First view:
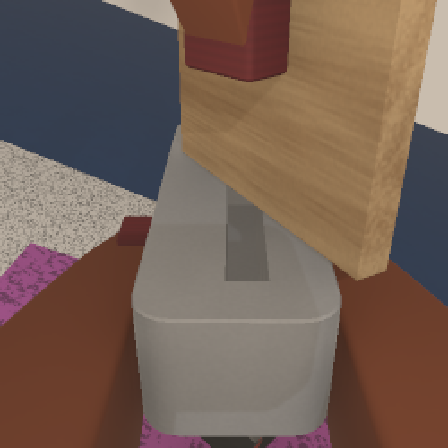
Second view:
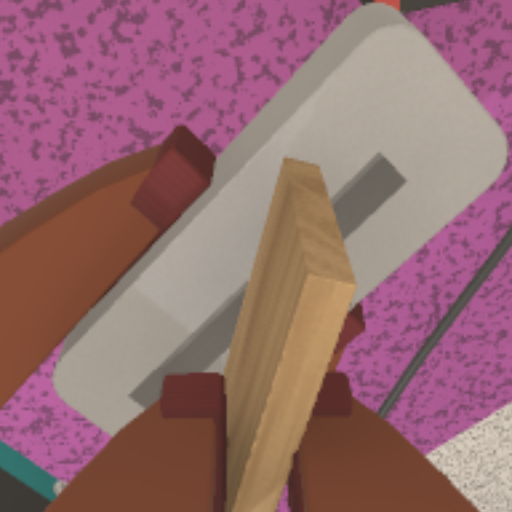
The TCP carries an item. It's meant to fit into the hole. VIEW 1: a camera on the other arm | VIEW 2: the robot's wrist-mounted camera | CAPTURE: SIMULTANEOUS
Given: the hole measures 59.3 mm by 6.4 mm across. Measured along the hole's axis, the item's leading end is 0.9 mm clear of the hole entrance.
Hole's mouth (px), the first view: (243, 193)
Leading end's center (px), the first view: (263, 199)
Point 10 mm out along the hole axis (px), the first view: (244, 143)
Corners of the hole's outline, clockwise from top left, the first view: (228, 139), (255, 139), (269, 281), (225, 280)
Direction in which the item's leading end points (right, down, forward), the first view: [-0.02, 0.86, 0.50]
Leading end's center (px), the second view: (251, 331)
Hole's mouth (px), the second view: (256, 297)
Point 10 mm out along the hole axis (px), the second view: (257, 325)
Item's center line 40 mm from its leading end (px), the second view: (259, 476)
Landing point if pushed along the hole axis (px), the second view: (251, 328)
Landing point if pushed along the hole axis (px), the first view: (262, 204)
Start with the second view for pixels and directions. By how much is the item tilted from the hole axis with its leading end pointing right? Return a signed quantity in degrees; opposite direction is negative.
-1
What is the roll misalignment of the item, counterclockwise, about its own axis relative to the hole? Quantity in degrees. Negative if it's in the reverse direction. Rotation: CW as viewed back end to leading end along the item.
29
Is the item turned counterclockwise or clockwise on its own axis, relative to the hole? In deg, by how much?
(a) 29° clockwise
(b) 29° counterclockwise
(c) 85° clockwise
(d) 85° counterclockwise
b
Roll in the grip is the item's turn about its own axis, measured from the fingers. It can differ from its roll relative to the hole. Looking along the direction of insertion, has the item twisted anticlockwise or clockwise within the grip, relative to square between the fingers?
clockwise
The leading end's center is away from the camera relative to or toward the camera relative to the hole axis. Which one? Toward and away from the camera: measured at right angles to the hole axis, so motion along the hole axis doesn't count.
Away
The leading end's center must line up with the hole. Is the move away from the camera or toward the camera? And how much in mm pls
Toward, 5.7 mm
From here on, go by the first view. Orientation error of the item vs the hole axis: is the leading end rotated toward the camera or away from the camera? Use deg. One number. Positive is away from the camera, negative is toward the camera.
-1
